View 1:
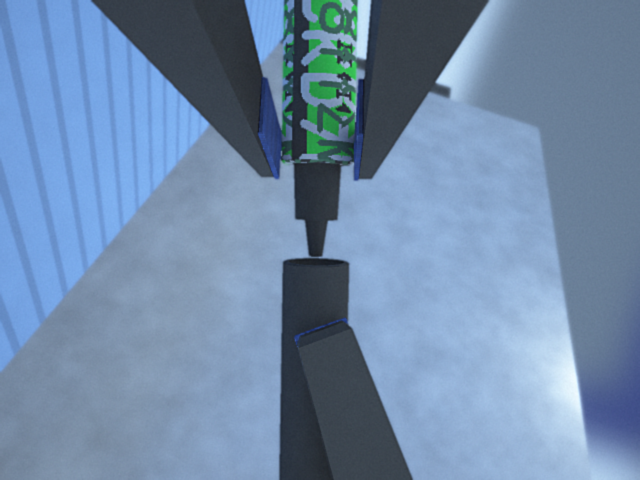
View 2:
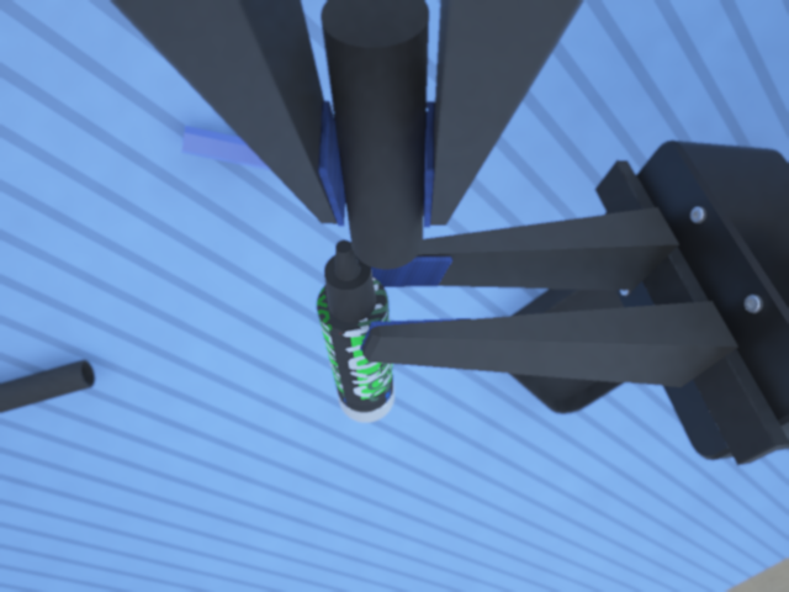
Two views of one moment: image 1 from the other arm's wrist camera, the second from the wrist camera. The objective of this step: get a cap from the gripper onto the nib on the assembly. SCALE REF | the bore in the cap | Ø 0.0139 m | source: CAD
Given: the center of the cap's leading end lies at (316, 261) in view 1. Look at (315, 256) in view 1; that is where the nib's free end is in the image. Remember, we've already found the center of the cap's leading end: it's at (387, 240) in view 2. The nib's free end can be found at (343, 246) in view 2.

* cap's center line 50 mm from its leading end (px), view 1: (311, 455)
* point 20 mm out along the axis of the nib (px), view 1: (314, 329)
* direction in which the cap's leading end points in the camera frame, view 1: [0.02, -1.00, -0.07]
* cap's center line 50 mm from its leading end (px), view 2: (377, 55)
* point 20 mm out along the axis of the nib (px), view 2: (334, 187)
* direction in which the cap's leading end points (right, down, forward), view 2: [0.02, 0.54, 0.84]
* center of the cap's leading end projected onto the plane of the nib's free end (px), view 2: (387, 240)
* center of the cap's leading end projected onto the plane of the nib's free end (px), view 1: (316, 260)
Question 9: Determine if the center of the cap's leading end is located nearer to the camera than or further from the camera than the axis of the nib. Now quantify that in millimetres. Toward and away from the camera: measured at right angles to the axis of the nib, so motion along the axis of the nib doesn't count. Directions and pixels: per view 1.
nearer, 10.1 mm
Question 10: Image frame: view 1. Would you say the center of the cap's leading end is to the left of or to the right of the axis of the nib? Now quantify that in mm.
right, 0.2 mm
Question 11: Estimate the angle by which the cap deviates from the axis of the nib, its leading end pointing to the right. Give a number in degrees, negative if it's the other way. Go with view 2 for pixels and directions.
0
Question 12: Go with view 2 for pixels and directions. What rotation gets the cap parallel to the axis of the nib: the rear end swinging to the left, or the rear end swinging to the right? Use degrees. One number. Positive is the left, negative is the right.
0
